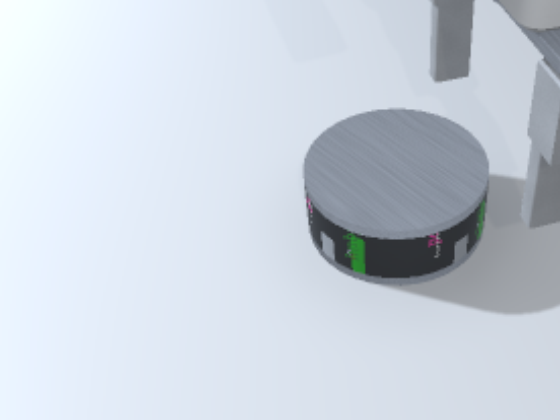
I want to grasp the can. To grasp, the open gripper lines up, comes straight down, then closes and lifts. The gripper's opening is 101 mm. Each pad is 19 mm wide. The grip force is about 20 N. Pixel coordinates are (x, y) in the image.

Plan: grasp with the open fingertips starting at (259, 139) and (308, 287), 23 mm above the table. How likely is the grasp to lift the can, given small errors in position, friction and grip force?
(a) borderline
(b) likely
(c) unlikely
c
